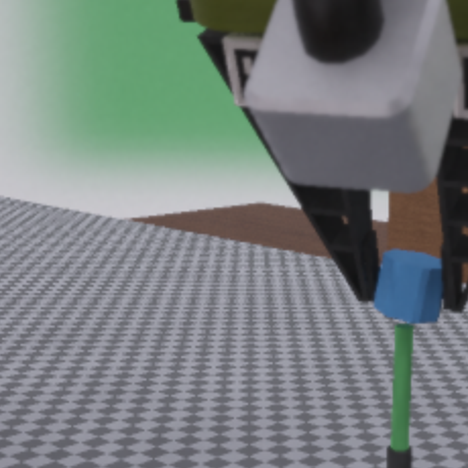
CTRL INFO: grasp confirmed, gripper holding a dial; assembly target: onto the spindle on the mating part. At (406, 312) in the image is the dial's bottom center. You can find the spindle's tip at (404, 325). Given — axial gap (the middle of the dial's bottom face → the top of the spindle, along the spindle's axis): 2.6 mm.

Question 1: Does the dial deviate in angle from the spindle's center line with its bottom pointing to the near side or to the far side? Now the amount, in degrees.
Far side, 2°
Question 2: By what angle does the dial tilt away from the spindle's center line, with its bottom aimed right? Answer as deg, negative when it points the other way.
-9
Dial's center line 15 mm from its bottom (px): (416, 262)
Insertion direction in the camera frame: [-0.04, 0.96, 0.29]
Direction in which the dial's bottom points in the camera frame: [-0.19, 0.93, 0.32]
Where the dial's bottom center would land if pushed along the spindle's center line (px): (405, 321)
